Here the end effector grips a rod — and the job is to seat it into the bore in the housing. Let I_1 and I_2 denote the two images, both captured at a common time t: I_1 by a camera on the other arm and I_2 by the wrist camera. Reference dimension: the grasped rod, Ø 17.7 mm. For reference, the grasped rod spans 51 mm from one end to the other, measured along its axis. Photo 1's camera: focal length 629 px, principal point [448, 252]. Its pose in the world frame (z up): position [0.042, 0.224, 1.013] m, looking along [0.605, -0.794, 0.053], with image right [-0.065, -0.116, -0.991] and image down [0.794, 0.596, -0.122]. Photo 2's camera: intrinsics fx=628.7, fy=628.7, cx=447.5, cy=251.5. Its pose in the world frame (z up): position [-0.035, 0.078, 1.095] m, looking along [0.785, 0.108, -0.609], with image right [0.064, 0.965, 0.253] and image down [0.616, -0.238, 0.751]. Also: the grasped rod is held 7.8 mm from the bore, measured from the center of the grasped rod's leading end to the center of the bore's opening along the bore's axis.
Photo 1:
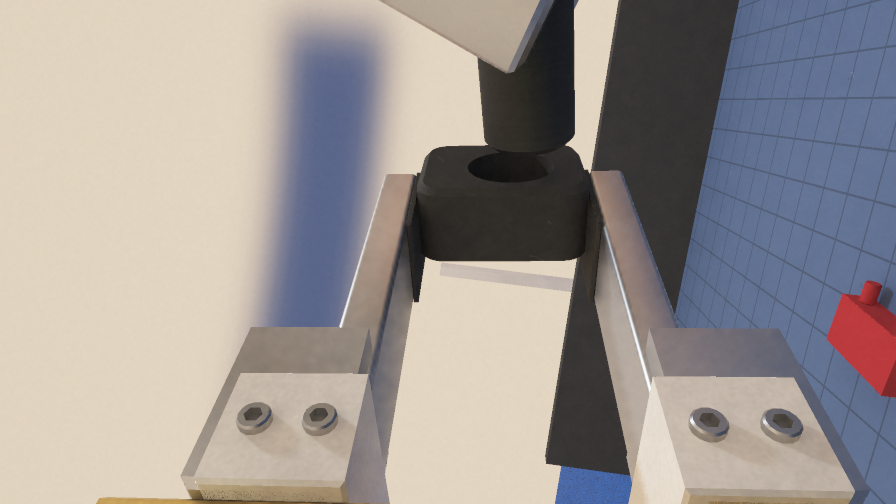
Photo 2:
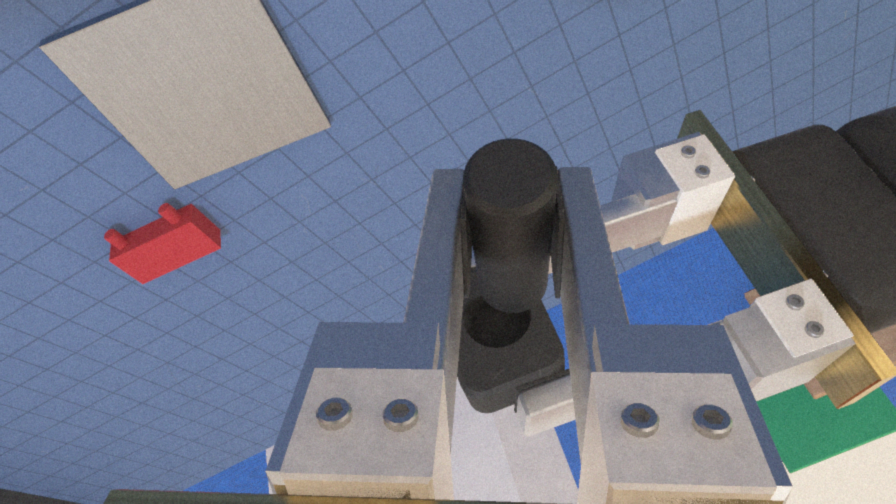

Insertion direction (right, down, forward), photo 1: [0.04, 0.88, 0.47]
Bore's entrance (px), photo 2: [496, 315]
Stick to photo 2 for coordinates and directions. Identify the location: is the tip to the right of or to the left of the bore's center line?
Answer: Right
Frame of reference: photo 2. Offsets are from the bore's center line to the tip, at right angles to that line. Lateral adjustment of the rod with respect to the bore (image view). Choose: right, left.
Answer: Left
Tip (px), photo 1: [529, 140]
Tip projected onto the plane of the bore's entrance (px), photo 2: [515, 295]
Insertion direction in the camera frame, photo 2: [0.17, 0.48, 0.86]
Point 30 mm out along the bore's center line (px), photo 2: [482, 262]
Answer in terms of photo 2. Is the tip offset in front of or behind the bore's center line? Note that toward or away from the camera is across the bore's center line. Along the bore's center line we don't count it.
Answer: Behind
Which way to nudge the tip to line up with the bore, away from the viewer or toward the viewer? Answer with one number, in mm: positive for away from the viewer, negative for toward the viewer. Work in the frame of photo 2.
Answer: -4.6
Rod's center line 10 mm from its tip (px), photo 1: [527, 91]
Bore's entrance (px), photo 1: [510, 166]
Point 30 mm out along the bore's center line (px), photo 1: [511, 17]
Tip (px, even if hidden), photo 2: [512, 282]
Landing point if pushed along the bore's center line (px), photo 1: [528, 177]
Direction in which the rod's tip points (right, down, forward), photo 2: [0.10, 0.44, 0.89]
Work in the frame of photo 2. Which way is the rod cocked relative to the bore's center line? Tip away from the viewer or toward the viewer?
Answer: Away
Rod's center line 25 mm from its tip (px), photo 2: [511, 238]
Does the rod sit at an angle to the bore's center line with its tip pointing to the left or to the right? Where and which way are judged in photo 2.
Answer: Left
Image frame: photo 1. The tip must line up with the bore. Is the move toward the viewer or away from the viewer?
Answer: Away
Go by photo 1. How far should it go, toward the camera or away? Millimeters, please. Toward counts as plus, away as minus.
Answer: -6.5 mm
